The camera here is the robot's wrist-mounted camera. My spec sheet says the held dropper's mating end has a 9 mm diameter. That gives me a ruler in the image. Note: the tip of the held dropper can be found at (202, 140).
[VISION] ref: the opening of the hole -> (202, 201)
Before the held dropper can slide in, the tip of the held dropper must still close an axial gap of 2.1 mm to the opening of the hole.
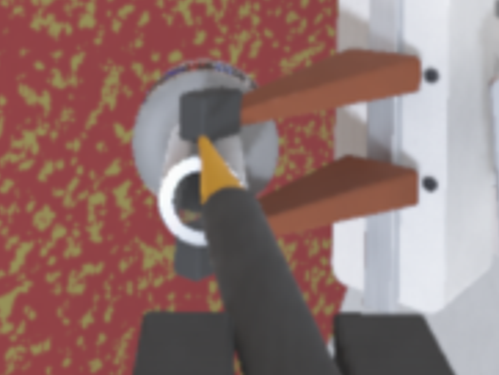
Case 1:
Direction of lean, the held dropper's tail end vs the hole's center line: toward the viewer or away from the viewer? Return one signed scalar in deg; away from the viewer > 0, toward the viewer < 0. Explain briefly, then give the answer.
Leading end at (202, 140)
50 mm back along its center line: (241, 243)
If it were straight, that would be at (198, 232)
The difference has a component of 9.1 px away from the viewer
At about 6.69 px/mm, that's 9.1 / 6.69 = 1.4 mm
Its tail end leans asin(1.4 / 50) = 2° that way, so its leading end points toward the viewer
Answer: 2

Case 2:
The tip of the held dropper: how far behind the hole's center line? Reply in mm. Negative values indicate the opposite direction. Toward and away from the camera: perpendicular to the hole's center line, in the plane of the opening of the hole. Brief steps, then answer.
Leading end at (202, 140), hole at (202, 201)
Gap along the axis ≈ 2.1 mm
Pushed straight in, it lands at (203, 137)
Its miss has a component of 63.3 px toward the viewer
Scale that way ≈ 4.64 px/mm
Offset = 63.3 / 4.64 = 13.6 mm
Answer: -13.6

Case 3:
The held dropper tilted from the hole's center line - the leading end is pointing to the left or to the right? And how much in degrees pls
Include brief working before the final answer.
Leading end at (202, 140)
50 mm back along its center line: (241, 243)
If it were straight, that would be at (198, 232)
The difference has a component of 42.9 px to the right
At about 6.7 px/mm, that's 42.9 / 6.7 = 6.4 mm
Its tail end leans asin(6.4 / 50) = 7° that way, so its leading end points to the left
Answer: Left, 7°
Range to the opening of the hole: 18.1 cm
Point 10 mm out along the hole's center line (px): (202, 218)
